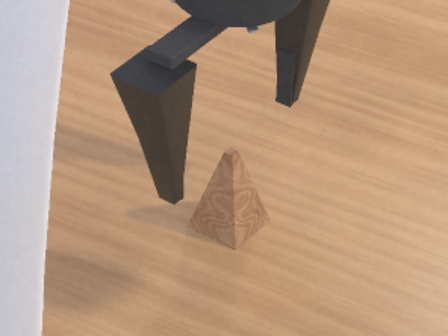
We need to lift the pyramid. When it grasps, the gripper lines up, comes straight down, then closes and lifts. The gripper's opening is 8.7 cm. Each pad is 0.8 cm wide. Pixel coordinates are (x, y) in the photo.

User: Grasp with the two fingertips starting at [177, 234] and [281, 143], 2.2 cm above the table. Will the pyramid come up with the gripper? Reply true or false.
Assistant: true
